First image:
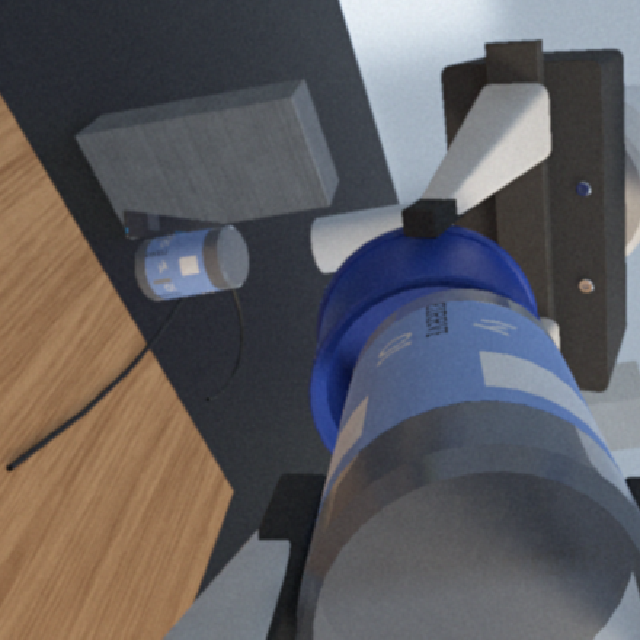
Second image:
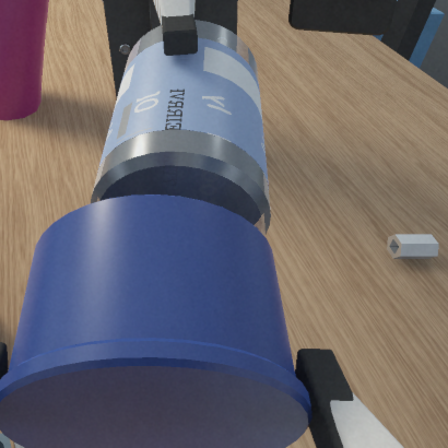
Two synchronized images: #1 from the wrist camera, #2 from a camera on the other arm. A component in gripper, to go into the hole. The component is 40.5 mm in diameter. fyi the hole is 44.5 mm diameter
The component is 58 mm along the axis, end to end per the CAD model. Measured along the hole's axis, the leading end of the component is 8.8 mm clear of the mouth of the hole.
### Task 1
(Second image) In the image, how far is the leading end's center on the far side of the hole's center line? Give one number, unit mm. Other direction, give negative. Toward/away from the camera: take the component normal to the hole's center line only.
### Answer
-4.1
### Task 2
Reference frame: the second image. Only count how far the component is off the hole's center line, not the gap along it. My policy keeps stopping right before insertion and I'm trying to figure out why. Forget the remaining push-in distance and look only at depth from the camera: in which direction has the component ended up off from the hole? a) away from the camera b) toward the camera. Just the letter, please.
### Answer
b
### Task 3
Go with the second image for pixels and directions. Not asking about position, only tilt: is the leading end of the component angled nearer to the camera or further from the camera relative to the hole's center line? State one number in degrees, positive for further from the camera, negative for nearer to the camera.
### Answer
-2
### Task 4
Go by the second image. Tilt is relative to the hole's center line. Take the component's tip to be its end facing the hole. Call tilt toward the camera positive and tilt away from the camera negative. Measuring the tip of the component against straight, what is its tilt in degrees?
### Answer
+2°
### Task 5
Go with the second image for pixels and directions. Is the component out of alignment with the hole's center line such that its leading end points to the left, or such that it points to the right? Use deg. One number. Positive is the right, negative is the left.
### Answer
-5
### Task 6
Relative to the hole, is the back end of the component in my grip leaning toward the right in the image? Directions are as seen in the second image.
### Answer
Yes
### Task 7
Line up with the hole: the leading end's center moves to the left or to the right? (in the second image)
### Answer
Left
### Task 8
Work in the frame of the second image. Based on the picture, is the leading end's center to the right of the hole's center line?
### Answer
Yes
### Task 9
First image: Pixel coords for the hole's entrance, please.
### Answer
(436, 391)
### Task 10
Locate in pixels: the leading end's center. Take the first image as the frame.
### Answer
(459, 387)
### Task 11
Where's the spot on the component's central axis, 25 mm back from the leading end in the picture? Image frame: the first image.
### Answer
(467, 458)
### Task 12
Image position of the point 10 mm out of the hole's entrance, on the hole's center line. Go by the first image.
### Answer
(439, 418)
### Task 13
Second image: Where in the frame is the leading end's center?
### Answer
(178, 223)
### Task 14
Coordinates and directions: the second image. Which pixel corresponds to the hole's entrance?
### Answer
(153, 269)
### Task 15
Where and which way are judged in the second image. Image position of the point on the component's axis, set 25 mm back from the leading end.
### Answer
(185, 147)
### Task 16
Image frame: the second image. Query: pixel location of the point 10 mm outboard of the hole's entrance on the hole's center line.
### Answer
(154, 230)
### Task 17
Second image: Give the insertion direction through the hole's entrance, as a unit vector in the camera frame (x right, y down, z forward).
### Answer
[-0.01, 0.67, -0.74]
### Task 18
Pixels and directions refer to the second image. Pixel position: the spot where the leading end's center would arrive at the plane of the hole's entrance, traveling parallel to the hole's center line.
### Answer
(179, 258)
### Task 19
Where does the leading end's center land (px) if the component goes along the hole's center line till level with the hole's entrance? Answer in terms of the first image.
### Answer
(455, 364)
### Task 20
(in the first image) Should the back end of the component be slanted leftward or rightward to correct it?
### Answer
It should be slanted rightward.
